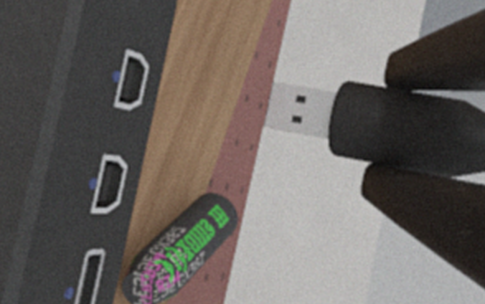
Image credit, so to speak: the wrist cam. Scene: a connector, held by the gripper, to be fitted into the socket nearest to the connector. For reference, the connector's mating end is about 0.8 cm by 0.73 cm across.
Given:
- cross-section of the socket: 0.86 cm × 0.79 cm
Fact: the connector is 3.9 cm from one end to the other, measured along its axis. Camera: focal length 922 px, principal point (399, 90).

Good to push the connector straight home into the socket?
Yes. It's lined up and straight, so slide it straight in.
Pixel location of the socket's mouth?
(132, 81)
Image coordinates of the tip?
(274, 106)
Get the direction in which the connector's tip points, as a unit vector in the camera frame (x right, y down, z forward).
[-0.97, -0.17, 0.19]
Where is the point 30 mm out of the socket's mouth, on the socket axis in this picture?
(287, 109)
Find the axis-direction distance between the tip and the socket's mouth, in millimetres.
27.5 mm
